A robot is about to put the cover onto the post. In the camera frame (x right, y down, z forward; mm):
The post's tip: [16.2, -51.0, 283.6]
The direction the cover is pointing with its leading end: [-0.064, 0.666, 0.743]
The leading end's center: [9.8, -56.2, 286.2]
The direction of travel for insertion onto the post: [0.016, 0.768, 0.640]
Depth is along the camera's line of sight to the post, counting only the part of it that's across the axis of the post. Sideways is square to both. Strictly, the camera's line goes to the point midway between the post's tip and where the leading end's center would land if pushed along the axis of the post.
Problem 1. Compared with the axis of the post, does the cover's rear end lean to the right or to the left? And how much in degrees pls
5° right

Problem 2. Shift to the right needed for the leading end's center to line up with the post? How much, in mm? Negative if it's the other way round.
6.6

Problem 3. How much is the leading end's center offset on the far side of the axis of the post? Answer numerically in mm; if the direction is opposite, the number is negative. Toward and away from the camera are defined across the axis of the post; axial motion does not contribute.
5.1

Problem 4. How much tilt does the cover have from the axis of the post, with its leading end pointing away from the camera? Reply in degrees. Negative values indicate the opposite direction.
8
